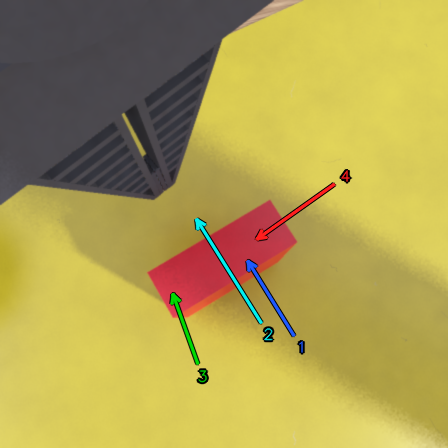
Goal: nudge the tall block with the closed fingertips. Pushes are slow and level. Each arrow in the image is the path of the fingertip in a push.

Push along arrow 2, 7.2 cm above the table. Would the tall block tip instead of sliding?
Yes.

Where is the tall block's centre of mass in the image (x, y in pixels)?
(223, 266)
